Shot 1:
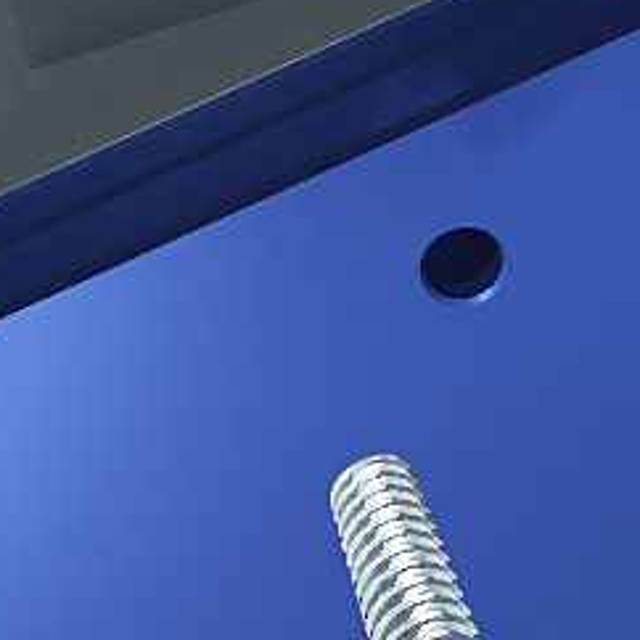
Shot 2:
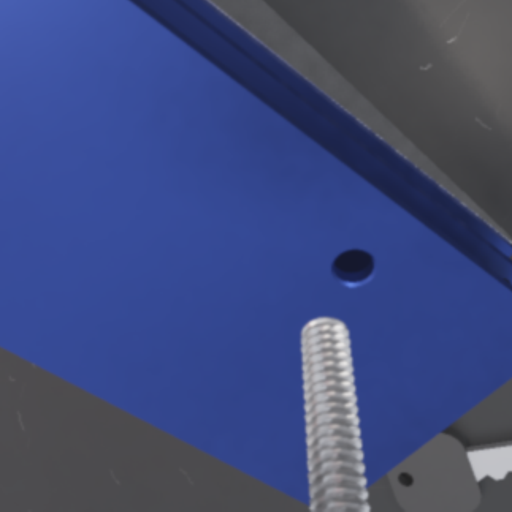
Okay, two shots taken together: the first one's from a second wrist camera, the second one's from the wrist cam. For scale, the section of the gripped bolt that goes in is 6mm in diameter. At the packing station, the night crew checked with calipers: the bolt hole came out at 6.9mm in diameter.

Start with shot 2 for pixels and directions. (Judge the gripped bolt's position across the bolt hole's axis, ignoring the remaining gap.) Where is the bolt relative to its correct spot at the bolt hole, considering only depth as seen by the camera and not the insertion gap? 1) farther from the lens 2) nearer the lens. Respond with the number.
2

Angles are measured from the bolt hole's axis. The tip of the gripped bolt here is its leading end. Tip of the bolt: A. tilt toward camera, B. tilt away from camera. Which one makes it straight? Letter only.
B

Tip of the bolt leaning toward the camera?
Yes
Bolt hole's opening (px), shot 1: [464, 267]
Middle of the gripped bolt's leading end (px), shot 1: [372, 486]
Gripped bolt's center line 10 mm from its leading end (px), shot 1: [414, 611]
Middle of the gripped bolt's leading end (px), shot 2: [324, 330]
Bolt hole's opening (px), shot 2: [354, 268]
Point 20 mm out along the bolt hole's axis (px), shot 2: [369, 358]
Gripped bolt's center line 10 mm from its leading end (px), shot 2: [330, 406]
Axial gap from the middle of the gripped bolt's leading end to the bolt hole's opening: 22.4 mm
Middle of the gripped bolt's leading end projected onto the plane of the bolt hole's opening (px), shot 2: [316, 232]
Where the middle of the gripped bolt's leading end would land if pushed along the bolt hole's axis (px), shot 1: [354, 300]
